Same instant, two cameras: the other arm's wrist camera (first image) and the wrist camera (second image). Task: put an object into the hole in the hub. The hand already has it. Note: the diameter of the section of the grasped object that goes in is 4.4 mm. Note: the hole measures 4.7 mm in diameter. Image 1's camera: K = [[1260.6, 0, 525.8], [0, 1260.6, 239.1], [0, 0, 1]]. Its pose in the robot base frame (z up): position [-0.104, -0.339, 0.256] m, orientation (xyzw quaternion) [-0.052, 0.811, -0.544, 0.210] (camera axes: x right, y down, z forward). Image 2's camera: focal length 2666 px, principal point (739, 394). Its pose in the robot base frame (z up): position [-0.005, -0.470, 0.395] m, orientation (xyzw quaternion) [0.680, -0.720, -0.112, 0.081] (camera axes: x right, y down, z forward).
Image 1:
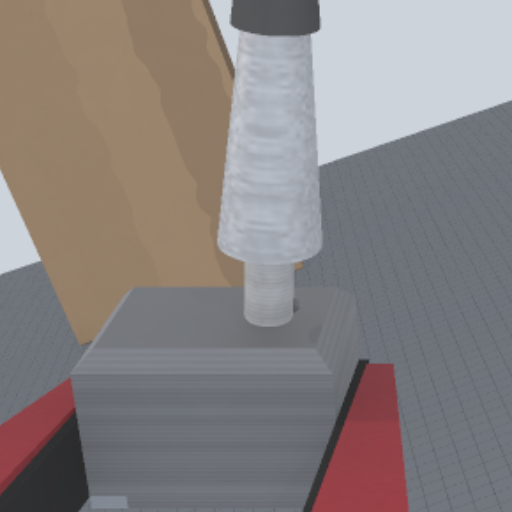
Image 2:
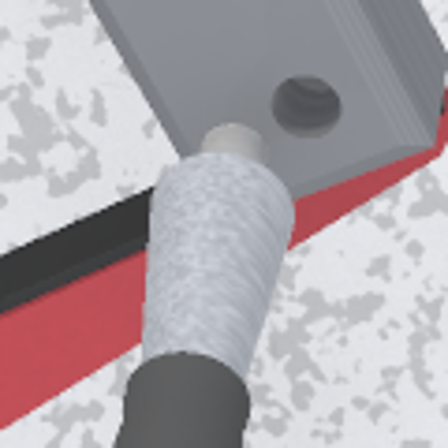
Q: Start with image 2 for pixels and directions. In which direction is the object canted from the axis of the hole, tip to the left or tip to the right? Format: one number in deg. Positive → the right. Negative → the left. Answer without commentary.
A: -3

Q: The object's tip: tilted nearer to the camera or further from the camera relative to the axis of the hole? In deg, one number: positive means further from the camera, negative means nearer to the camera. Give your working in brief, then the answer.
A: Tip at (234, 150)
30 mm back along its center line: (182, 430)
If it were straight, that would be at (161, 388)
The difference has a component of 36.5 px further from the camera
At about 14.36 px/mm, that's 36.5 / 14.36 = 2.5 mm
Its back end leans asin(2.5 / 30) = 5° that way, so its tip points nearer to the camera
Final answer: -5

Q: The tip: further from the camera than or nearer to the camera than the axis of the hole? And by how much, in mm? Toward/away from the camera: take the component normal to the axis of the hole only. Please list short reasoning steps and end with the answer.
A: Image 2: tip at (234, 150), hole at (306, 107)
Image 1: tip at (268, 316), hole at (276, 306)
Let g be the gap along the axis, d the offset away from image 2's camera, and s the offset to the right in image 2
s ≈ -3.8 mm
In image 2 it looks 4.0 mm out along the axis: 0.46 g + 0.89 d + 0.02 s = 4.0
In image 1 it looks -0.8 mm out along the axis: 0.9 g - 0.35 d + 0.25 s = -0.8
Solving: g = 1.6 mm, d = 3.7 mm
Final answer: 3.7 mm further
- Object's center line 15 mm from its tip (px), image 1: (272, 162)
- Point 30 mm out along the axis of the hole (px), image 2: (245, 338)
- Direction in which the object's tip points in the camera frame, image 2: [-0.05, -0.62, 0.79]
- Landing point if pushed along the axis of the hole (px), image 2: (237, 139)
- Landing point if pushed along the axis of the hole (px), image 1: (269, 331)
